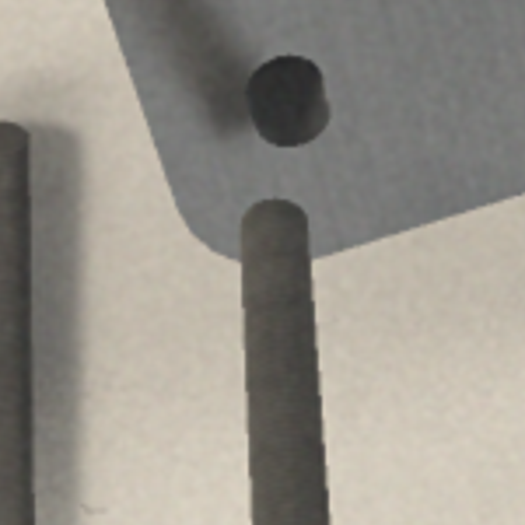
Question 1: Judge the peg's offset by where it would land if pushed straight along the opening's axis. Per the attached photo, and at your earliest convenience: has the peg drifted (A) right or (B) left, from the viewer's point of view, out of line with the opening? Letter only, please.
B
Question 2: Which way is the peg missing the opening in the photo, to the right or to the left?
It's missing it to the left.
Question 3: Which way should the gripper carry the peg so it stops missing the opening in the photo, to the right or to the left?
It should carry it to the right.
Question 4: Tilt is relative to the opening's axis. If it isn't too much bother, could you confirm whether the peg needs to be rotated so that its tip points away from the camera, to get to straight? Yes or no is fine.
Yes
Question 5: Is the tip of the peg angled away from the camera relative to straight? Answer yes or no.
no
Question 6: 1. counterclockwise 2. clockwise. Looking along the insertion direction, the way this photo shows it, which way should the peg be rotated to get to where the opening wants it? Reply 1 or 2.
1
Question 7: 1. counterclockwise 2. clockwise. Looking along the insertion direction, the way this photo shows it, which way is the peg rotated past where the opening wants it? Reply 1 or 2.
2
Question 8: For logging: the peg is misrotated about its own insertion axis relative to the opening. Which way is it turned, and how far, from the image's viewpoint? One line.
clockwise 15 degrees
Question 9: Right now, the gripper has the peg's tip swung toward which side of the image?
Right
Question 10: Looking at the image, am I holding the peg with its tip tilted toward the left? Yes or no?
No
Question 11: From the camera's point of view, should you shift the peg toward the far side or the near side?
The near side
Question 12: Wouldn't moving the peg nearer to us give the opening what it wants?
Yes
